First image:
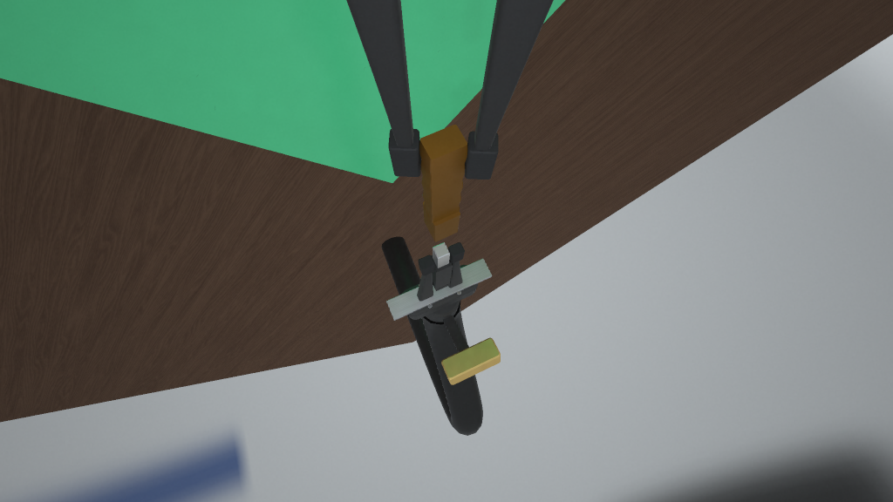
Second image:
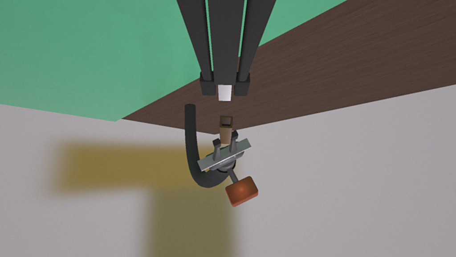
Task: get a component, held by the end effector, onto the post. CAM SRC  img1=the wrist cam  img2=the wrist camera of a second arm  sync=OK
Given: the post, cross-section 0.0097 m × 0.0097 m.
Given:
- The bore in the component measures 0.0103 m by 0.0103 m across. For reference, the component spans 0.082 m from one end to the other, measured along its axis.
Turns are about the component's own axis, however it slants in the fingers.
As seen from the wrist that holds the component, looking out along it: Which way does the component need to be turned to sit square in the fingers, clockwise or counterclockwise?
clockwise

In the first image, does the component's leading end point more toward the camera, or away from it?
away

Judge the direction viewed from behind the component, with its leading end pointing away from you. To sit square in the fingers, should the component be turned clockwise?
yes

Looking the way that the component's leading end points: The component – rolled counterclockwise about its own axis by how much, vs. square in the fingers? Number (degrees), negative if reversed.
28

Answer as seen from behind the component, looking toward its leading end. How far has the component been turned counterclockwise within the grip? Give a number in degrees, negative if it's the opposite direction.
28
